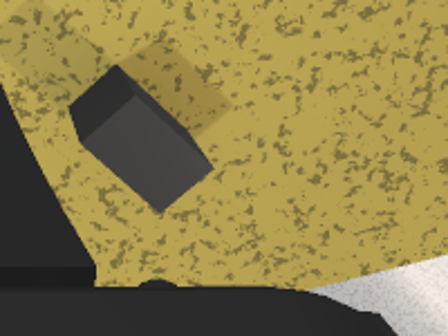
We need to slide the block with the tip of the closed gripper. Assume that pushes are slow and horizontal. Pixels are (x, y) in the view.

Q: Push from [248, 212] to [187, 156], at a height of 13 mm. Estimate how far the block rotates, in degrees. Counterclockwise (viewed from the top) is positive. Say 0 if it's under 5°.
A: 6
